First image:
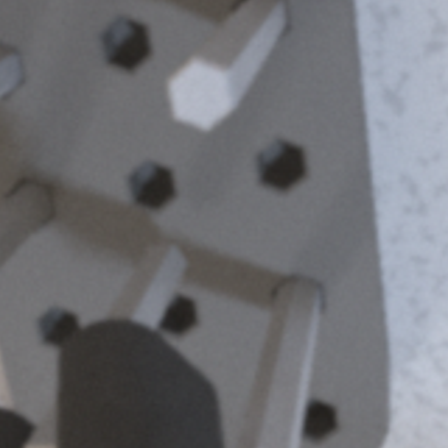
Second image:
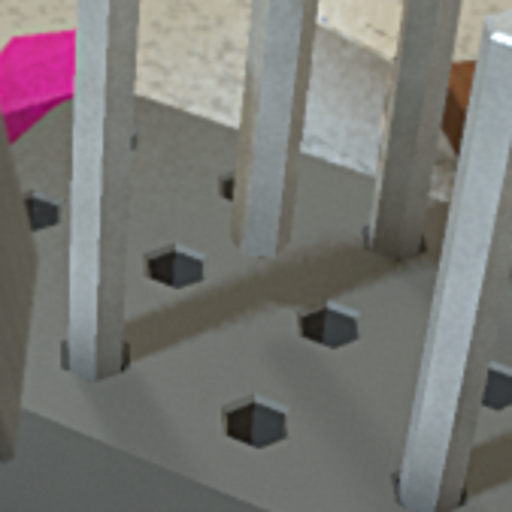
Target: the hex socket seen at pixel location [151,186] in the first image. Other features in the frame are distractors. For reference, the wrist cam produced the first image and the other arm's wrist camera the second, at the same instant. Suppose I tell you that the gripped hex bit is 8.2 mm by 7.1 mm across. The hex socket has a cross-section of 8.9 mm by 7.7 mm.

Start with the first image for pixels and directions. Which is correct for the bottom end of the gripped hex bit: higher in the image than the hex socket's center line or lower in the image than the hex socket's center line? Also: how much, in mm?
10 mm lower
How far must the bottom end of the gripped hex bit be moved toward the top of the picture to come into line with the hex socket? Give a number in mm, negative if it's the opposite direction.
10
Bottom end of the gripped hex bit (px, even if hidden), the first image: (164, 263)
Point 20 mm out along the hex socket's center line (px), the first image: (128, 218)
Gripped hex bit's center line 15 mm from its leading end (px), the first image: (148, 292)
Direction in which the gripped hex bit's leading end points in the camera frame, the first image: [0.24, -0.47, 0.85]
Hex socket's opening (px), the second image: (330, 324)
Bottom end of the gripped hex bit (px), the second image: (259, 242)
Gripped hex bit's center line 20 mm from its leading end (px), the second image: (272, 120)
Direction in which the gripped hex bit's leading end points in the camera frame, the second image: [-0.12, 0.80, 0.59]
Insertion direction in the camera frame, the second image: [-0.12, 0.80, 0.59]
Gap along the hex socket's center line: 11 mm
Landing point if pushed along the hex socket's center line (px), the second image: (252, 307)
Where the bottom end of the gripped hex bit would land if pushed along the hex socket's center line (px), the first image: (175, 243)
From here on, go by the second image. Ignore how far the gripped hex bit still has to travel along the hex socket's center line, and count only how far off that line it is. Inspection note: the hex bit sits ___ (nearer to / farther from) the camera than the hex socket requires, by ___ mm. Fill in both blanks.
Farther from, 2 mm
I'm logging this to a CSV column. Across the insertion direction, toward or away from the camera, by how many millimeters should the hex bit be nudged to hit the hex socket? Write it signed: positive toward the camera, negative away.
2
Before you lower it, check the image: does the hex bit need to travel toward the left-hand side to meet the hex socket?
No
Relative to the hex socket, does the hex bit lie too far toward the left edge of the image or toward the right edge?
It lies too far toward the left edge.
